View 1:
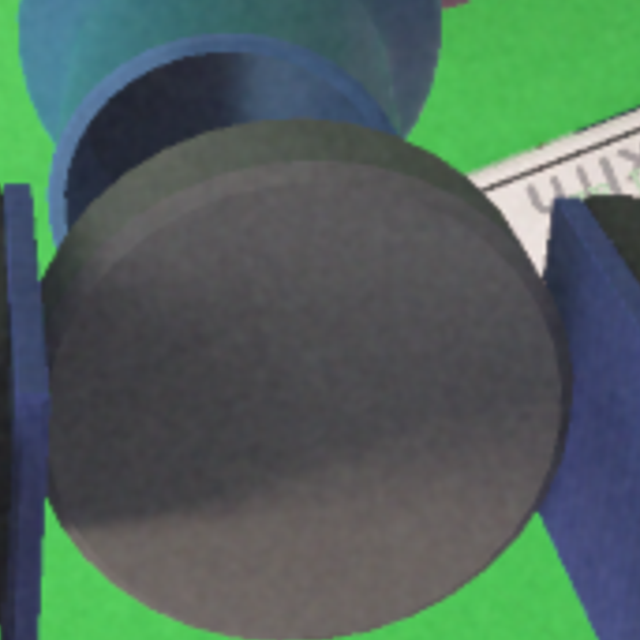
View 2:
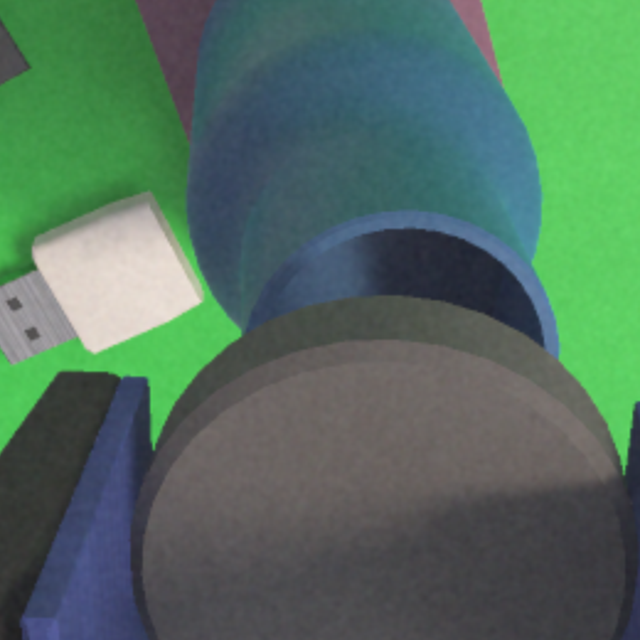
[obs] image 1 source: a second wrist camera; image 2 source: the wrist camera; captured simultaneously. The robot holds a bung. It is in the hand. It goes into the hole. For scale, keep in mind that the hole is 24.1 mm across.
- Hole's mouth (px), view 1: (227, 205)
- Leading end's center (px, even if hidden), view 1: (252, 259)
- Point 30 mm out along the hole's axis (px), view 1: (227, 388)
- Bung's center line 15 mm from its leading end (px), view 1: (280, 352)
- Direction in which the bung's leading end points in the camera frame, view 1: [0.05, -0.37, 0.93]
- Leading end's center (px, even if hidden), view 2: (392, 418)
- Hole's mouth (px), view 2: (403, 367)
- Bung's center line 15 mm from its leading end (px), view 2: (388, 512)
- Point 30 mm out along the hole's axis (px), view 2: (445, 549)
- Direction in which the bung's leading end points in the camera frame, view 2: [-0.02, -0.51, 0.86]
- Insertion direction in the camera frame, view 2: [-0.13, -0.50, 0.85]
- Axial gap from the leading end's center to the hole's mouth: 10 mm
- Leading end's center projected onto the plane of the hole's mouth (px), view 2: (382, 367)
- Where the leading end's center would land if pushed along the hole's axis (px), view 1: (251, 206)

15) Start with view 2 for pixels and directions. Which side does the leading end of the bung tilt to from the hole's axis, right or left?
Right

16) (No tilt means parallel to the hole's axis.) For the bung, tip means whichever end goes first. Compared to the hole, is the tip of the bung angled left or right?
Right.

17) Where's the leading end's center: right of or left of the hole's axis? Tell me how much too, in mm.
2 mm left

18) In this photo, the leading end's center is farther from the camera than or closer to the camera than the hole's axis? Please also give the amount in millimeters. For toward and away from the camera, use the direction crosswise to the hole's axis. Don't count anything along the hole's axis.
0 mm

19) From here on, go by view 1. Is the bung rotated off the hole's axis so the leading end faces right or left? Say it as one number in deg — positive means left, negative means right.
6

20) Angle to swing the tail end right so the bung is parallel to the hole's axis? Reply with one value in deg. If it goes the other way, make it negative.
-6

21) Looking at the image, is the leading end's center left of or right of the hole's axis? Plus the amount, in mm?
2 mm right

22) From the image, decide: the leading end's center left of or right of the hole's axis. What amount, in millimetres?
2 mm right
